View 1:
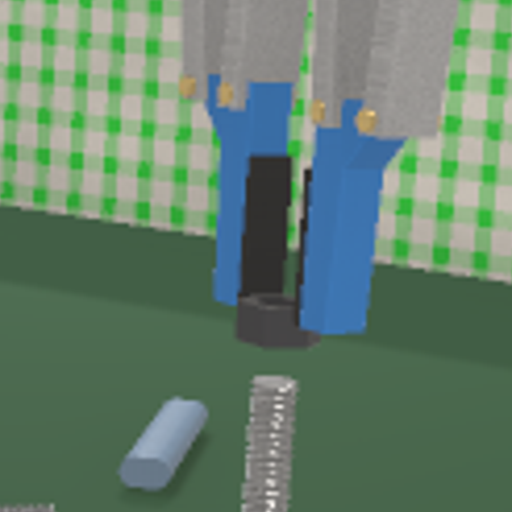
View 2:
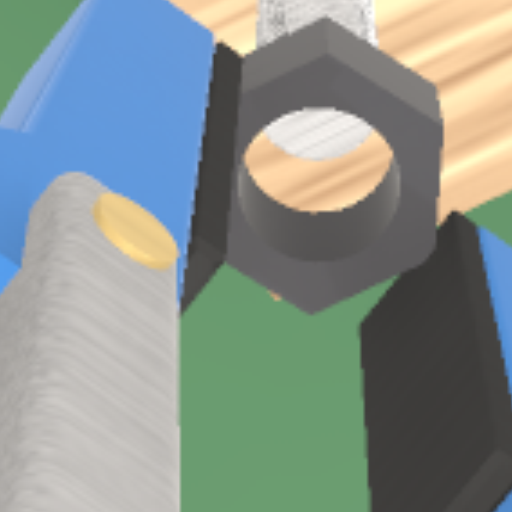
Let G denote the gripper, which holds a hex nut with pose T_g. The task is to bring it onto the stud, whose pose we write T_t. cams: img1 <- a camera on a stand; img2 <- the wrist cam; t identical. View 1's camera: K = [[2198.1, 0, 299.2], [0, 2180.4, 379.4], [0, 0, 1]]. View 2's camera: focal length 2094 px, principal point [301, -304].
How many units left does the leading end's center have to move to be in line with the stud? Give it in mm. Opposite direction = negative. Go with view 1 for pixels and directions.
0.0

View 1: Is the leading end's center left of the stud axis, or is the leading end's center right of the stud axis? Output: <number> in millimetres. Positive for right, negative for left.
0.0

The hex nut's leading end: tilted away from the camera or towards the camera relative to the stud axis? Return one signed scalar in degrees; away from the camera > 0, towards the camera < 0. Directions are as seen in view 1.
0
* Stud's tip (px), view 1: [275, 380]
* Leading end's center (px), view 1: [278, 341]
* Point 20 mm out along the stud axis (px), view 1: [282, 288]
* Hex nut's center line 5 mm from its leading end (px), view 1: [279, 318]
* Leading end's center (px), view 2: [317, 139]
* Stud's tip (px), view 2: [317, 100]
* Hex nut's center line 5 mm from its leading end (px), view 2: [318, 166]
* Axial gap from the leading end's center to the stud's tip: 8.5 mm
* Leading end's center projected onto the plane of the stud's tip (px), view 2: [316, 98]
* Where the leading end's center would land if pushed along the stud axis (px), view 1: [275, 380]
